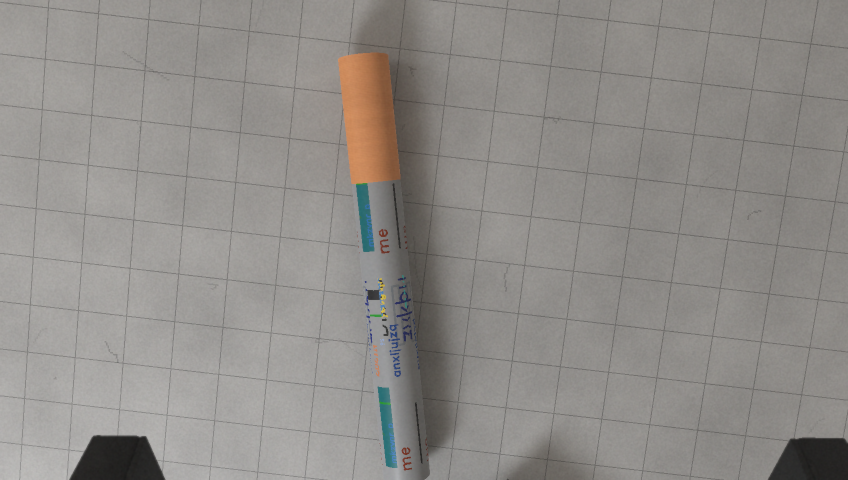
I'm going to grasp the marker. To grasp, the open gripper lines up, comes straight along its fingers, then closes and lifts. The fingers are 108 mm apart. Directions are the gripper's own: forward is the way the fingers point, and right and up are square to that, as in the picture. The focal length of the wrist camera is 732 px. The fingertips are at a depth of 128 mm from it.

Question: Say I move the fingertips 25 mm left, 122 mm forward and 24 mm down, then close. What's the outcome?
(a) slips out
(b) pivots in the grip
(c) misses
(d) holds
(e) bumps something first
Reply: d

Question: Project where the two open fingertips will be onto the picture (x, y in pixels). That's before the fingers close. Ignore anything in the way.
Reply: [207, 168] and [542, 168]

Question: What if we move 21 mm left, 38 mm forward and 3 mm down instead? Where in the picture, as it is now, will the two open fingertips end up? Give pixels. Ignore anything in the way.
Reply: [112, 312] and [612, 313]

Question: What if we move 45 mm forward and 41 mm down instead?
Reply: [245, 394] and [666, 396]
